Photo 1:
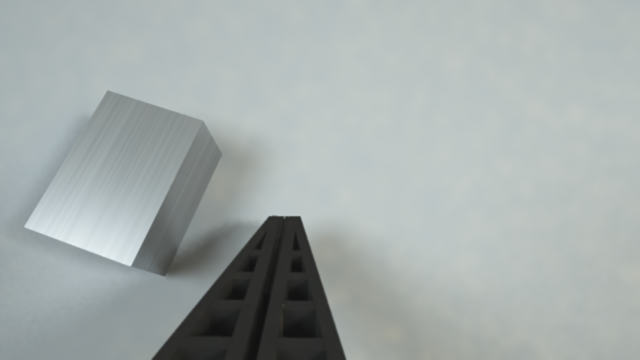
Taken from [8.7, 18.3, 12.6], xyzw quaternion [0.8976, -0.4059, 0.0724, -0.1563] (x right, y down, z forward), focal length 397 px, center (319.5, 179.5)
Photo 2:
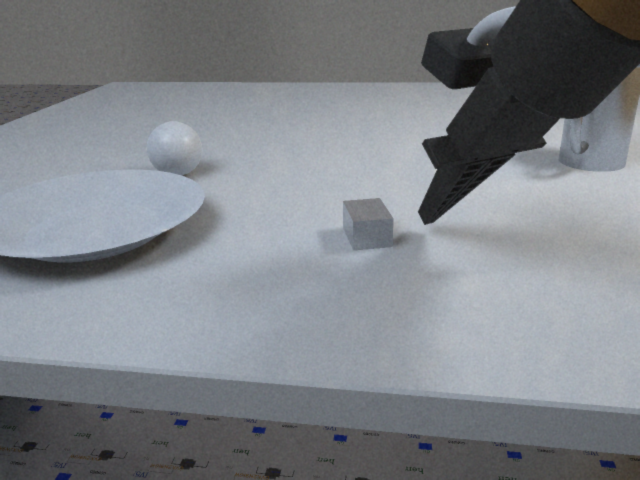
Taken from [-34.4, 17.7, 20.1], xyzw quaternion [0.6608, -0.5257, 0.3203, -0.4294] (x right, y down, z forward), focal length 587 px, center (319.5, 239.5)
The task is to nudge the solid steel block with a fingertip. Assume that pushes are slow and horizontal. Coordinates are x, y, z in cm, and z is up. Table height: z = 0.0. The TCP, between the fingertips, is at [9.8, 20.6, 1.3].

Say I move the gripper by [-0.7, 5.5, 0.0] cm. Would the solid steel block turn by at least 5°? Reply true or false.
true

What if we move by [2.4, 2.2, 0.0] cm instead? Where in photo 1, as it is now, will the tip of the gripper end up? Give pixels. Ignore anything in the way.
[284, 133]
